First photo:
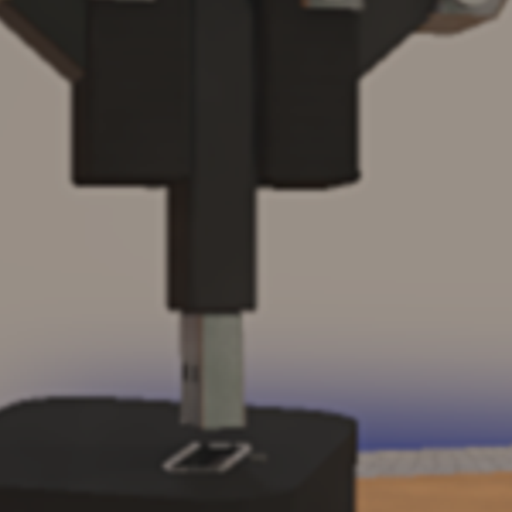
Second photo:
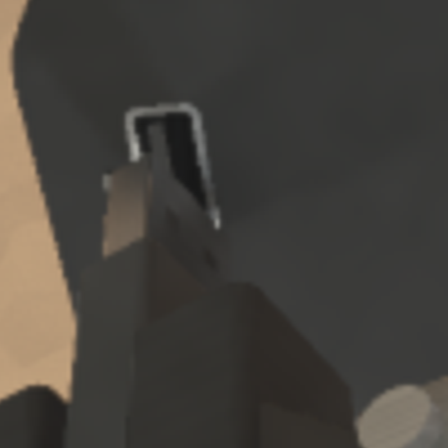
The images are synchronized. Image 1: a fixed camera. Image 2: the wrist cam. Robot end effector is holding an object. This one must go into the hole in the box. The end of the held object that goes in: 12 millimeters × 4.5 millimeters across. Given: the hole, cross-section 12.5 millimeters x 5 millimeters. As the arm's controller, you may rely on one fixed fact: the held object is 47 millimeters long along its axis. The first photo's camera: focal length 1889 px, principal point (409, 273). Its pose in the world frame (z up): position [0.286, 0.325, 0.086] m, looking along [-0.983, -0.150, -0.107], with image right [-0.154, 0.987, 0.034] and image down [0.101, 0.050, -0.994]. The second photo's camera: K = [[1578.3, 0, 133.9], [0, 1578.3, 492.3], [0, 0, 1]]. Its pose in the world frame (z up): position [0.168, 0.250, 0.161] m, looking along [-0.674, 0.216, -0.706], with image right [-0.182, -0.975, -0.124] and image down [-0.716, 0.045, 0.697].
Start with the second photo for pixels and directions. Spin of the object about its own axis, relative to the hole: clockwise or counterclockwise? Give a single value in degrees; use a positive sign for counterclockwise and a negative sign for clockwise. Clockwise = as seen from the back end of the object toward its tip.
26.1

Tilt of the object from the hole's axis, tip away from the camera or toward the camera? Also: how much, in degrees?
Toward, 5.1 degrees

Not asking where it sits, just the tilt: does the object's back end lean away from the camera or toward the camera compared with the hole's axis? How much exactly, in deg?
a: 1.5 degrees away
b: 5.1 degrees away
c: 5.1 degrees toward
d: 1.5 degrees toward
b

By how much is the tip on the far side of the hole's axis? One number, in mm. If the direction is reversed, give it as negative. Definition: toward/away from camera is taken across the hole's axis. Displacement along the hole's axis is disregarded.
1.0

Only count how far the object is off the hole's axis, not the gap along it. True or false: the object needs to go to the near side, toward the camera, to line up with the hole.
True
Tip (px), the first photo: (211, 426)
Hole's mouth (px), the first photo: (208, 457)
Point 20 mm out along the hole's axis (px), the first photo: (212, 268)
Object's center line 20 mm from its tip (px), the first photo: (210, 237)
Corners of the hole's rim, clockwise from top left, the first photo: (168, 467), (200, 444), (245, 447), (216, 470)
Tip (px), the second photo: (171, 207)
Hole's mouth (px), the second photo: (173, 176)
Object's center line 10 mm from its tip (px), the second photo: (168, 287)
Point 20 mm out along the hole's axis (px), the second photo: (145, 319)
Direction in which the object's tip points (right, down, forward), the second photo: [0.05, -0.77, 0.64]
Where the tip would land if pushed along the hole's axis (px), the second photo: (175, 186)
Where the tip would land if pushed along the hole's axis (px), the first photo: (210, 455)

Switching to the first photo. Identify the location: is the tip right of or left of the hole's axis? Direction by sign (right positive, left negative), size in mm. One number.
0.2

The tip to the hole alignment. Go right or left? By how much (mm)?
Left, 0.2 mm

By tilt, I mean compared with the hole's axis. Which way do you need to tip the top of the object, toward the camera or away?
toward
